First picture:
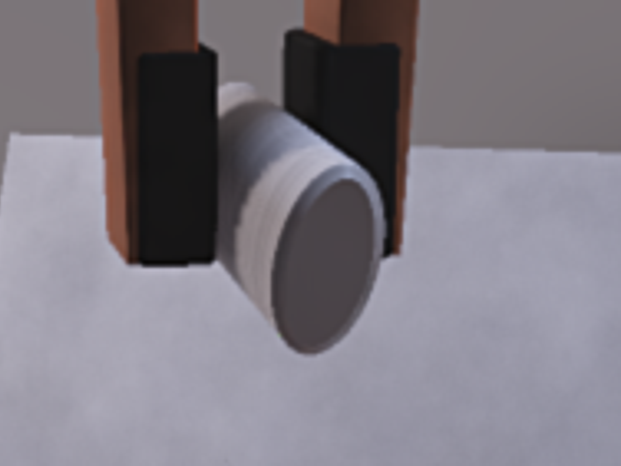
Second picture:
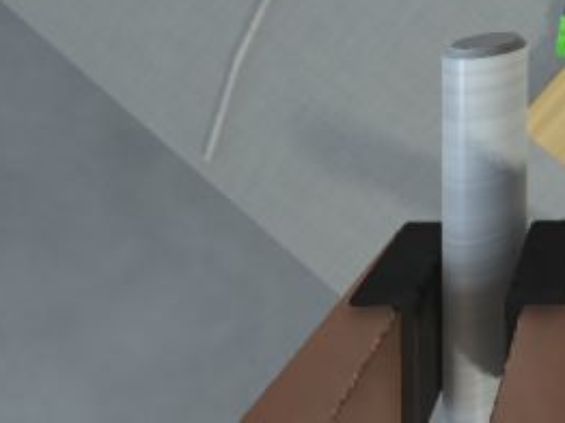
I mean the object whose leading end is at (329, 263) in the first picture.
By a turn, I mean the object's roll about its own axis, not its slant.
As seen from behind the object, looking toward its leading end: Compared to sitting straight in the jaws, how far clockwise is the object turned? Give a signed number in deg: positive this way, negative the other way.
-12
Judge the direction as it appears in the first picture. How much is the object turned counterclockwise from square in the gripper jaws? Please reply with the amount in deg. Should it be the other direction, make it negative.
-12
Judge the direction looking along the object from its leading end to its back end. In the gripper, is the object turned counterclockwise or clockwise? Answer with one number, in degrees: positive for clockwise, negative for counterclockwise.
12
